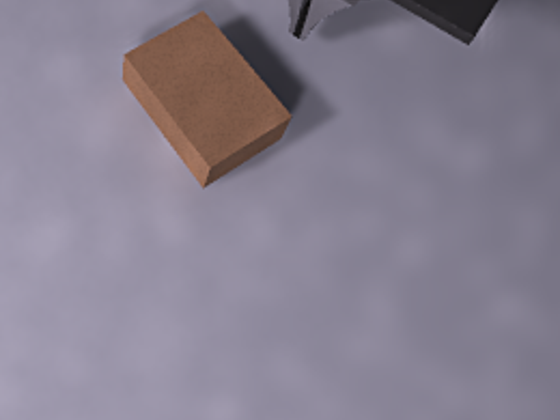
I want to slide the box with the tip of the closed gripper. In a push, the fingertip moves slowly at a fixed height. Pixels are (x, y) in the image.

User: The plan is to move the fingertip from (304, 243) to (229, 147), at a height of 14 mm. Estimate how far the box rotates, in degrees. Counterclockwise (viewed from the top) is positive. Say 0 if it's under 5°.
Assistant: 0
